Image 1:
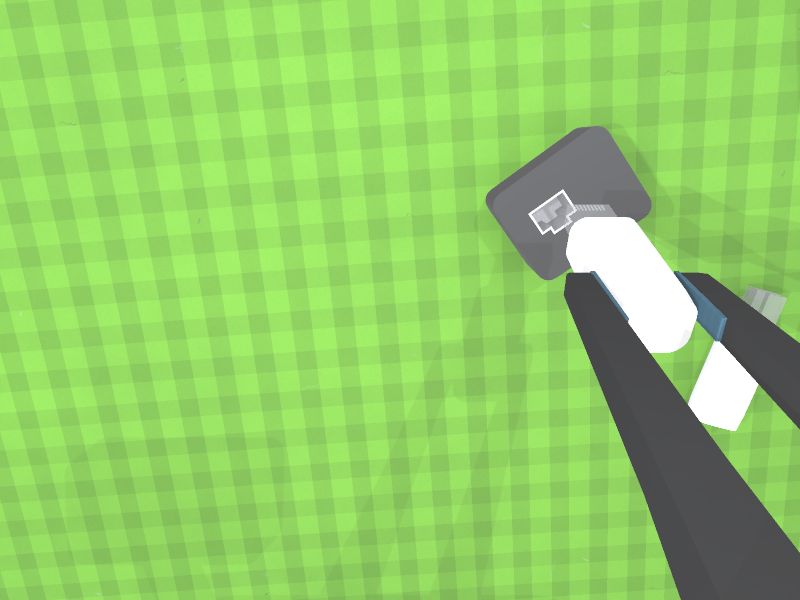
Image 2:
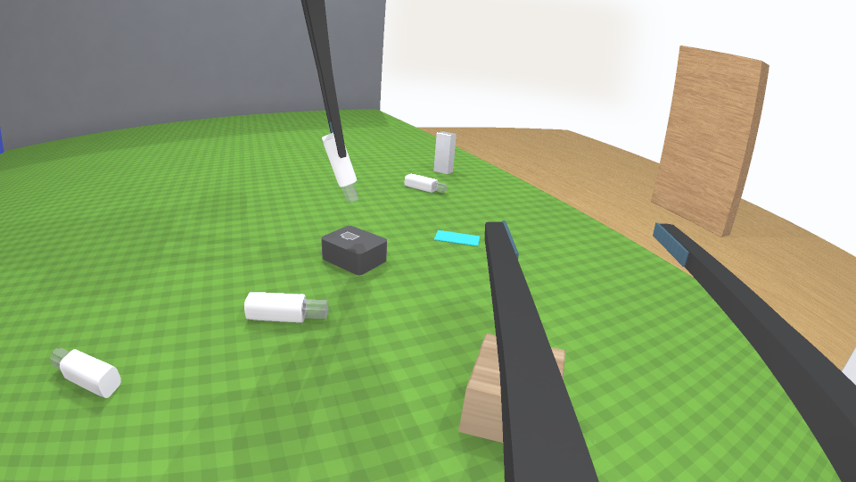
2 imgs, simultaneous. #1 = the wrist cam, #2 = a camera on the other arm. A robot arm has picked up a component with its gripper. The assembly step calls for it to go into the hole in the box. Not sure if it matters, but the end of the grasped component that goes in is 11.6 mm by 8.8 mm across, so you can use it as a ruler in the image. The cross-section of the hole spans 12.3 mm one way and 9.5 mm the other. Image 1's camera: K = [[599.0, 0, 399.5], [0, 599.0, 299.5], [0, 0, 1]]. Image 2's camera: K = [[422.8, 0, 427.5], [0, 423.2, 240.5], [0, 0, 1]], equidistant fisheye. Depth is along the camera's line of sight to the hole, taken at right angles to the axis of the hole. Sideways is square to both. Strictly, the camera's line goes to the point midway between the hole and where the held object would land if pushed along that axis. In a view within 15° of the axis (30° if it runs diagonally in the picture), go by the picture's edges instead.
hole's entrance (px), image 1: [552, 212]
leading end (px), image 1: [585, 214]
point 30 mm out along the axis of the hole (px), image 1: [578, 224]
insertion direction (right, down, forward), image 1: [0.00, -0.26, 0.97]
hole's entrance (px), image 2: [349, 235]
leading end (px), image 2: [353, 198]
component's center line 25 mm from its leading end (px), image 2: [343, 169]
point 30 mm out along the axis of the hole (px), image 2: [349, 200]
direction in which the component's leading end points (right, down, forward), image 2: [0.24, 0.82, 0.51]
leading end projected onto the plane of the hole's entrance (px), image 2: [353, 236]
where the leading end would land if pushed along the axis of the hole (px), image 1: [556, 203]
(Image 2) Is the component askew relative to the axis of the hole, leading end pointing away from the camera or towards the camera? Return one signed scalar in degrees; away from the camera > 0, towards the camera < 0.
3.7
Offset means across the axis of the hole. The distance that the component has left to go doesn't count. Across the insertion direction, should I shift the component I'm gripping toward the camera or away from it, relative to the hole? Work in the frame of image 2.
I should shift it away from the camera.
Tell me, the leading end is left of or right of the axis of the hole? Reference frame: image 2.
right
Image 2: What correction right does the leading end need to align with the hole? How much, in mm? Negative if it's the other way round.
-3
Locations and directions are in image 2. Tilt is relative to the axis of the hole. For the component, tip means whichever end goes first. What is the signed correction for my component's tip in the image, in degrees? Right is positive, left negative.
-18.9°
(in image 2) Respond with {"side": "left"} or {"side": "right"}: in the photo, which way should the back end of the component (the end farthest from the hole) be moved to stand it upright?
{"side": "right"}
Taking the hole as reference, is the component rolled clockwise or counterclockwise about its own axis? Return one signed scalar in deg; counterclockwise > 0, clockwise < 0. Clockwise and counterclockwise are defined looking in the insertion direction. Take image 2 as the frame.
-36.3
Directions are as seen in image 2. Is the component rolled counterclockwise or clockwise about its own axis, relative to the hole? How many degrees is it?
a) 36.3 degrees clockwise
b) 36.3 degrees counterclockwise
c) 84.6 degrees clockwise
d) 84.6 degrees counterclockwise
a
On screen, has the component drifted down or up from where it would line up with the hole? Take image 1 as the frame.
Up
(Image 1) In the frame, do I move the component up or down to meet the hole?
down
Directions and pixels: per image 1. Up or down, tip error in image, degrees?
Up 17.6°
